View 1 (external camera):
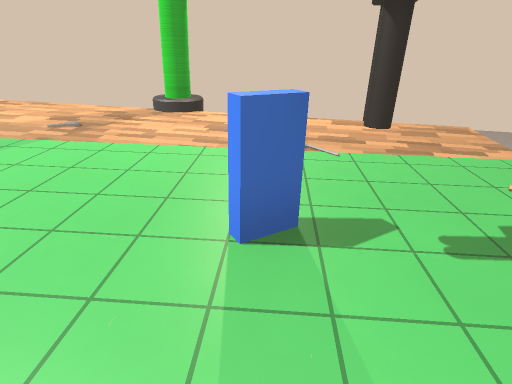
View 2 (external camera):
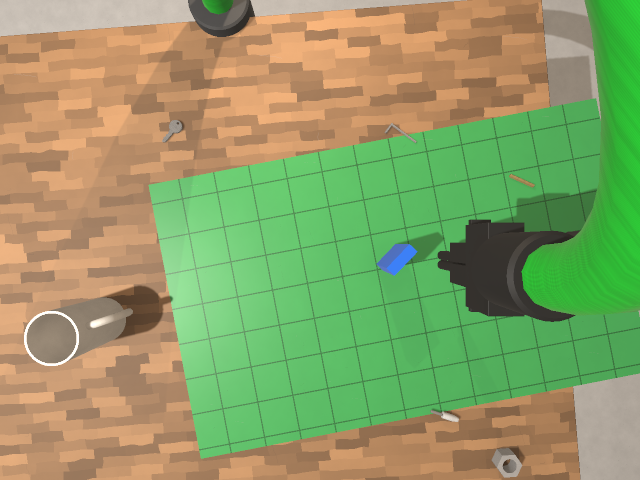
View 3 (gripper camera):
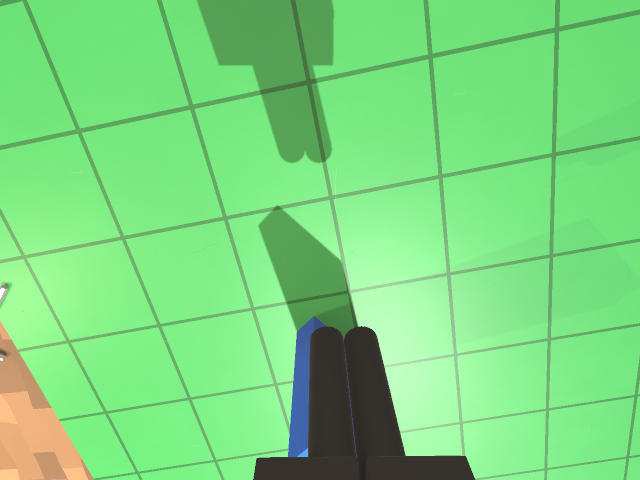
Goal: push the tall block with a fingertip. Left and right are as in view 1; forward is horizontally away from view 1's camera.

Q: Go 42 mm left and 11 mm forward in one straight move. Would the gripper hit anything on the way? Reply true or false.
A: true
